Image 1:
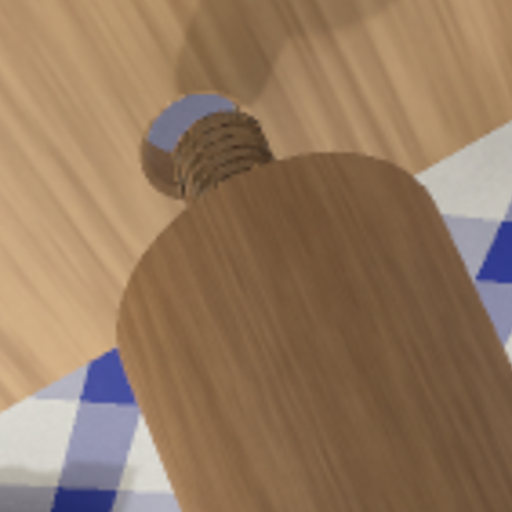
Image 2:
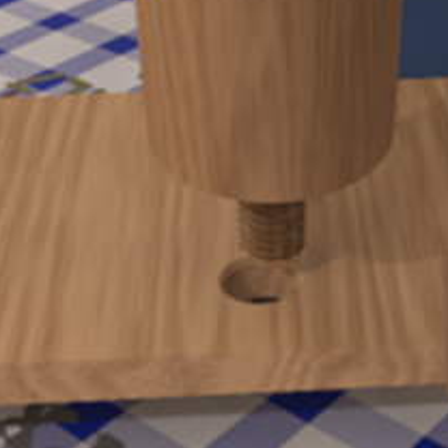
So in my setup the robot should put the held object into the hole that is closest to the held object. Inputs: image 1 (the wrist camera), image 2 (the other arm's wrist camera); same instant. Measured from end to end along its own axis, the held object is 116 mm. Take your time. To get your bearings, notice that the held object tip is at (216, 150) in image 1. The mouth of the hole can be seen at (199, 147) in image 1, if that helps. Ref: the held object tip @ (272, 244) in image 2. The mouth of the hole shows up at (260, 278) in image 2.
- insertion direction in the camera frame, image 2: [0.03, 0.76, 0.64]
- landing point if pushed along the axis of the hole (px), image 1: (207, 123)
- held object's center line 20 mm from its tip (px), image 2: (270, 130)
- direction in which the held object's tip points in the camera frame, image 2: [-0.01, 0.68, 0.74]
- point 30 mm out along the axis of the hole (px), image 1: (263, 339)
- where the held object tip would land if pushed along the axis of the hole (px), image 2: (274, 270)
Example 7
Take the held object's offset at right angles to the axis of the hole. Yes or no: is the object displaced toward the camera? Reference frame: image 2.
No
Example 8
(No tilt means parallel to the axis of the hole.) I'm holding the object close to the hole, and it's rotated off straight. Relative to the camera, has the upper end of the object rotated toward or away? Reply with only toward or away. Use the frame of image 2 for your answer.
toward
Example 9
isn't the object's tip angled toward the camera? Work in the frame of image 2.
no
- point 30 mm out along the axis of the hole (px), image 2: (247, 91)
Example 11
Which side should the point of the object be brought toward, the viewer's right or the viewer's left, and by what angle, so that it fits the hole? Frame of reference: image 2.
The viewer's right, 1.9°
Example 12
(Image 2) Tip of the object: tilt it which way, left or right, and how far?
1.9° to the right
